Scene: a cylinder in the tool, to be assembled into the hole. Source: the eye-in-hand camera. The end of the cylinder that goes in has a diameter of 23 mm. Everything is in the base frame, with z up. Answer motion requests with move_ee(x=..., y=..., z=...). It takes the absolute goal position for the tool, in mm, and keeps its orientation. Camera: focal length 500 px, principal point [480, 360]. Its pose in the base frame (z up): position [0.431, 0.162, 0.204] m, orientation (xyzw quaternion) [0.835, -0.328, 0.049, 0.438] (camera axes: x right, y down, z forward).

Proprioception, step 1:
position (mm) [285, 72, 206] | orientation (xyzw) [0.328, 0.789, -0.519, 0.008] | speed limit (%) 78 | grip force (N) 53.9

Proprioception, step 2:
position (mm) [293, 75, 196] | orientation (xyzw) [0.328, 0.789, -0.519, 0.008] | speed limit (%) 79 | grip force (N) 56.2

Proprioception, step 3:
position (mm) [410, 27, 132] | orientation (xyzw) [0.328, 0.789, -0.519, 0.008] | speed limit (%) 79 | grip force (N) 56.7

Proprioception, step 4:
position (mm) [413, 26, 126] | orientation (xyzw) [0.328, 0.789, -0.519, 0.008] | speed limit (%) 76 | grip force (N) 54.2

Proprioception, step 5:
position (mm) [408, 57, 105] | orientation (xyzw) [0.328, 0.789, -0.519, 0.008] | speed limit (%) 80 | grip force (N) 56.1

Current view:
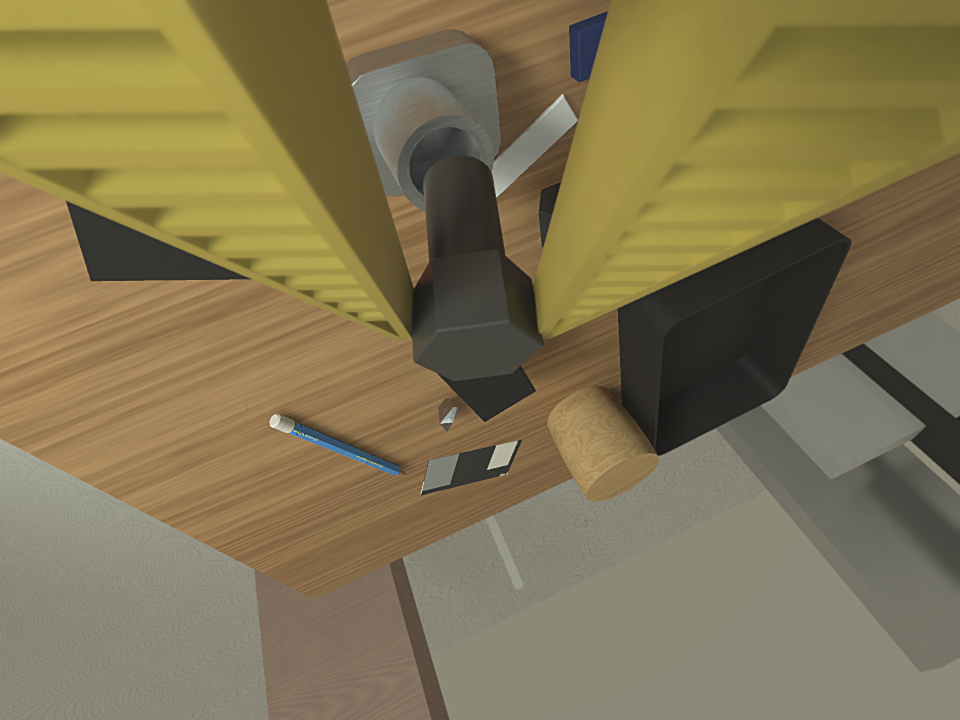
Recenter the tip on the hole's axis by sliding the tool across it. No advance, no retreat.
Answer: move_ee(x=408, y=57, z=105)
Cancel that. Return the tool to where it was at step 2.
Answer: move_ee(x=293, y=75, z=196)
